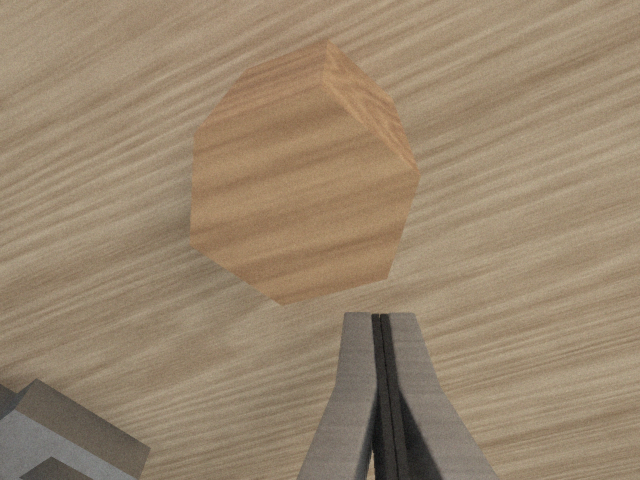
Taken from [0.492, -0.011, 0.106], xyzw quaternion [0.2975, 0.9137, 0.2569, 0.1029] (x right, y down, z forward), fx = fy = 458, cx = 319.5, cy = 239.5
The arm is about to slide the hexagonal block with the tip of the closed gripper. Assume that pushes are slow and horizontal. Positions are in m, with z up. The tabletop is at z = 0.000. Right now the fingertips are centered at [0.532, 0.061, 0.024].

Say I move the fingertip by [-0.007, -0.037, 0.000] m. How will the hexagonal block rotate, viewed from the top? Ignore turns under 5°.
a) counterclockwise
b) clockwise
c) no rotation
b

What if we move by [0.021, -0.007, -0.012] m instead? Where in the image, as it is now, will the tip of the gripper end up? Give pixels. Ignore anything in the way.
[296, 329]

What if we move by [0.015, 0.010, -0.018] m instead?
[349, 342]
